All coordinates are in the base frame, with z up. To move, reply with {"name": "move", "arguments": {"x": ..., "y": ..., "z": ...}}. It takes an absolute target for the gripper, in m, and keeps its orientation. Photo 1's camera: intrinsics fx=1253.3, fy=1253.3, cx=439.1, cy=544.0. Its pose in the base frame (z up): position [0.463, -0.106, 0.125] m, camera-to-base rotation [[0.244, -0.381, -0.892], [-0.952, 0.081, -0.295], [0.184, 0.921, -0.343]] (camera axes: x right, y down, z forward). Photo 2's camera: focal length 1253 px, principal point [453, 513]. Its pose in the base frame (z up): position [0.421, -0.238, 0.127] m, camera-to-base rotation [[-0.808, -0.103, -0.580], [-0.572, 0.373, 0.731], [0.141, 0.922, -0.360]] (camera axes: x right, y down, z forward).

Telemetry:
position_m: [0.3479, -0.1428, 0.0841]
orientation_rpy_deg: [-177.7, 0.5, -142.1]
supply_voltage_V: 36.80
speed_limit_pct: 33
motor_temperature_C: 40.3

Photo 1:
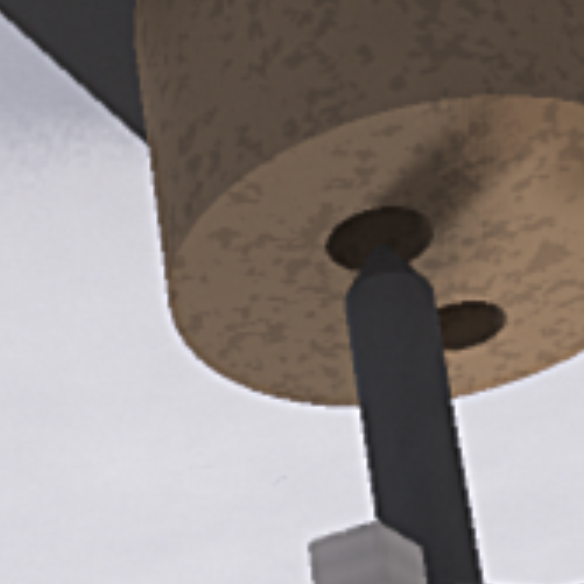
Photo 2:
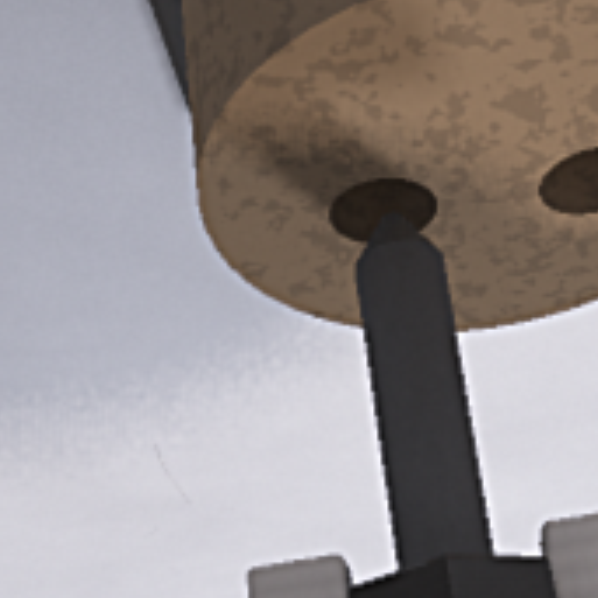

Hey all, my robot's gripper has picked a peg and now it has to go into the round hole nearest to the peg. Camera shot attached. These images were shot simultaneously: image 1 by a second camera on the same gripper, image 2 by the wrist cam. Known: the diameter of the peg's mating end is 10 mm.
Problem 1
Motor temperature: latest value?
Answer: 40.3 C
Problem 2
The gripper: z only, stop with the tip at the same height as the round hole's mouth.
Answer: {"name": "move", "arguments": {"x": 0.3479, "y": -0.1428, "z": 0.0835}}
